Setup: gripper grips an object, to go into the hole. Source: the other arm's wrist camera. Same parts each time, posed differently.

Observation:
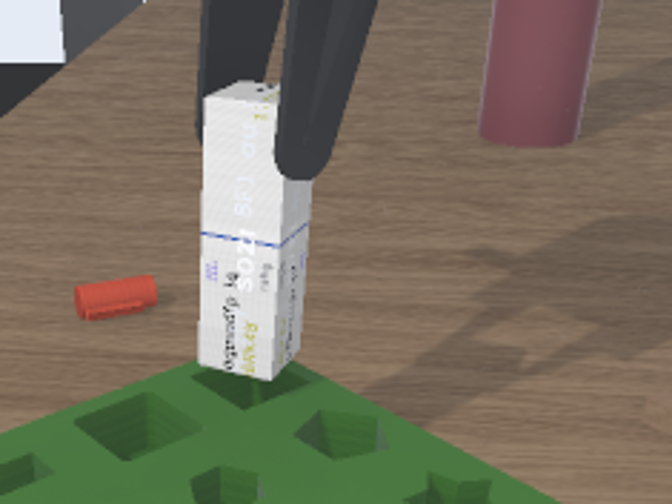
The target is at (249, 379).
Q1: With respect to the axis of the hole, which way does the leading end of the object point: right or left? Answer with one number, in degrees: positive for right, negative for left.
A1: -2
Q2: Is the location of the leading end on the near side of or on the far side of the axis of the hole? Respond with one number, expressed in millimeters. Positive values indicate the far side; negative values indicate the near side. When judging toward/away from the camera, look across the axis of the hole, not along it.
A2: 0
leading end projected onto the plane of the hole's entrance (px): (249, 379)
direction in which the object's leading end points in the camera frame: [-0.01, 0.87, 0.50]

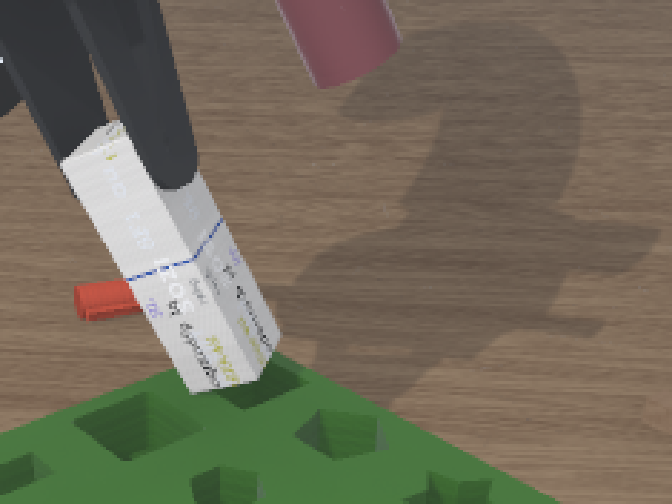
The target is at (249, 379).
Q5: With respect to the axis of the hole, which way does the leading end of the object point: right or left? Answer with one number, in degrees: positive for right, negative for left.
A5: 26
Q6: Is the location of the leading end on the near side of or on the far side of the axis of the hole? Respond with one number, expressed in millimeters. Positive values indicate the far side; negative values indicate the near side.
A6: -3
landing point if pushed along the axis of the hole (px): (237, 384)
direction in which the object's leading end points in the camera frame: [0.46, 0.77, 0.44]

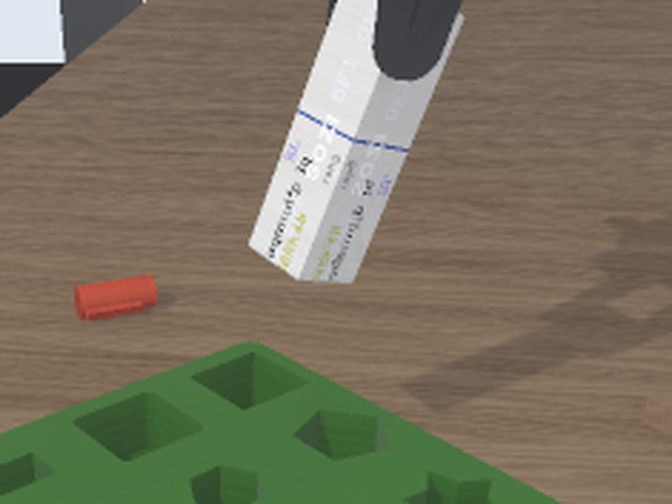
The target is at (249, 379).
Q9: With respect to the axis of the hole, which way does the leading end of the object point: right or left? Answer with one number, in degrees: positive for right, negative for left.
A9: -19
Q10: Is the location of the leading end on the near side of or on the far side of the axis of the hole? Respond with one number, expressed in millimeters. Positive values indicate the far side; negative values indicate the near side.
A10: 9
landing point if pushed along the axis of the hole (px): (295, 364)
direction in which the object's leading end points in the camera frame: [-0.31, 0.84, 0.44]

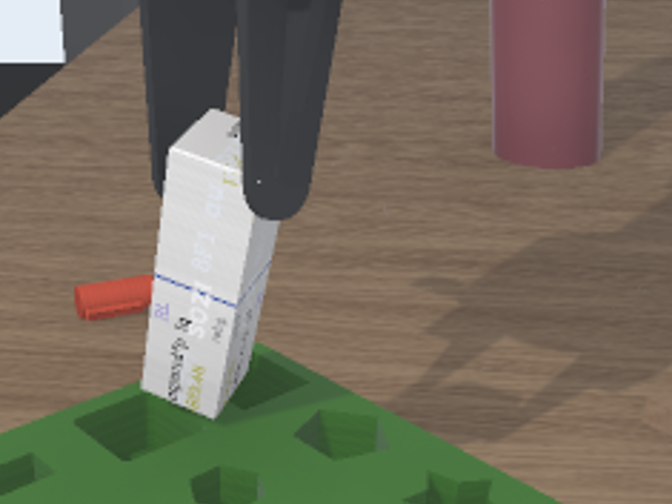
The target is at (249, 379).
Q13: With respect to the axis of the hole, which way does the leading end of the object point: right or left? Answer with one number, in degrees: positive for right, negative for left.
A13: -8
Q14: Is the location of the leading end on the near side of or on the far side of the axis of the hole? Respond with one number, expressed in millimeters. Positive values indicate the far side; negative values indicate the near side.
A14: -12
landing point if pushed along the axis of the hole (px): (195, 403)
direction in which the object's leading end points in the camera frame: [-0.11, 0.70, 0.71]

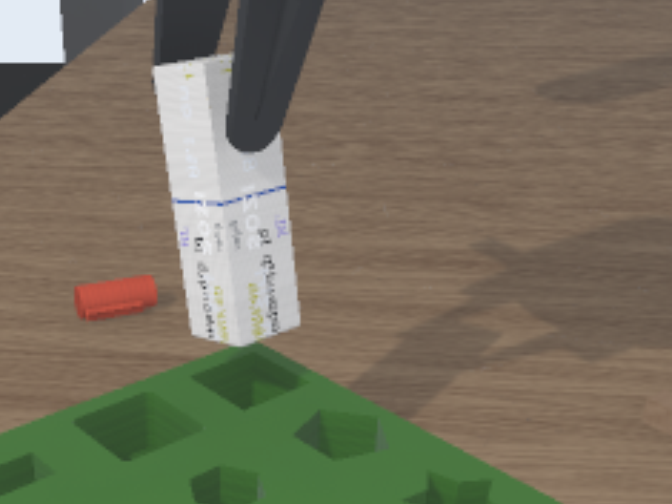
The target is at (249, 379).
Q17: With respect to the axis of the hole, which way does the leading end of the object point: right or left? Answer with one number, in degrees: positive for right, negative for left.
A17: 8
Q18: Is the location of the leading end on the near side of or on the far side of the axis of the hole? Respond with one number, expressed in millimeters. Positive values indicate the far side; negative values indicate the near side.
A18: 2
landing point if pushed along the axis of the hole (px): (245, 376)
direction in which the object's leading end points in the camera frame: [0.15, 0.92, 0.36]
